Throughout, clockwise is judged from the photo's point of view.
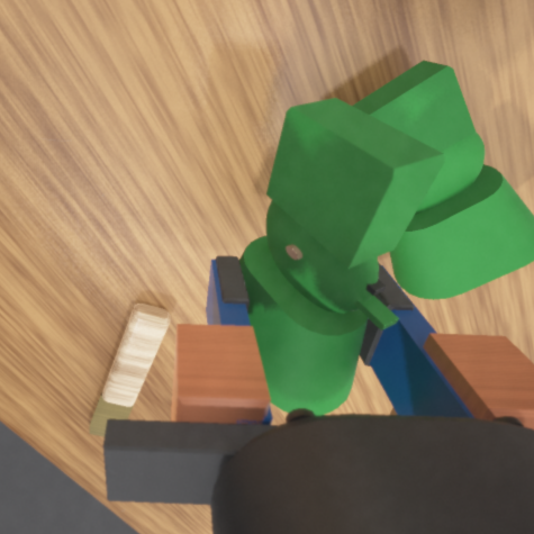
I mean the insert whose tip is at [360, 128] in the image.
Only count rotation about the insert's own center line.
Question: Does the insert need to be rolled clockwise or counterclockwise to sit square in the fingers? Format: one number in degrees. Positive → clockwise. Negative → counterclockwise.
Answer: 27

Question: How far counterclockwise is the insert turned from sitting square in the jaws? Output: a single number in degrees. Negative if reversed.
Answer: 27
